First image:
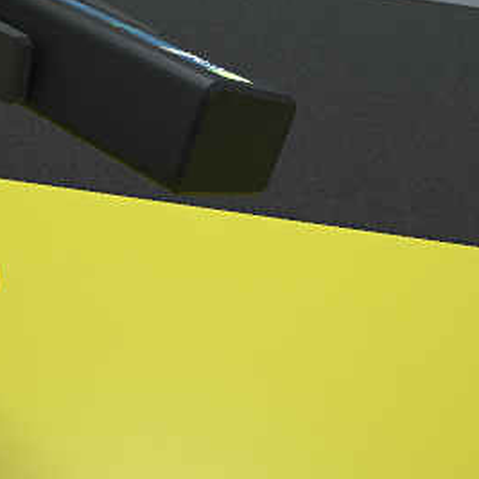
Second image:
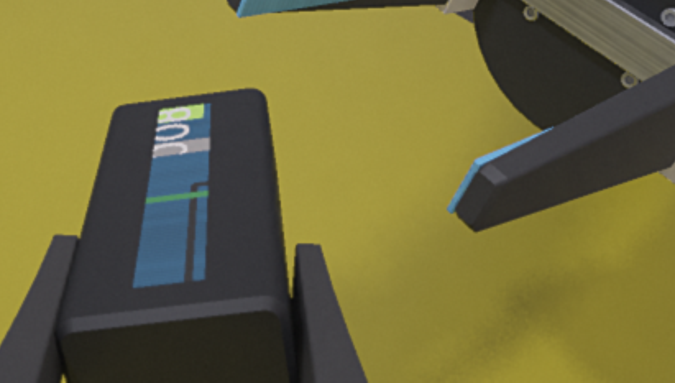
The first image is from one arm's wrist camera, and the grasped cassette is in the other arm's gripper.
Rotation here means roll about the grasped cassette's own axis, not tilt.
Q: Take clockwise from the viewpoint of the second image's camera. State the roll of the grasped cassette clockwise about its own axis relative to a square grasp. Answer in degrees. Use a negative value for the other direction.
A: -10.6
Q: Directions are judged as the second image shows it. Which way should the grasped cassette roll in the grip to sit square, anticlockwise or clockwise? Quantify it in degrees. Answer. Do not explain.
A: clockwise, 10.6 degrees
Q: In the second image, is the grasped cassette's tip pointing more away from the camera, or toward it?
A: away
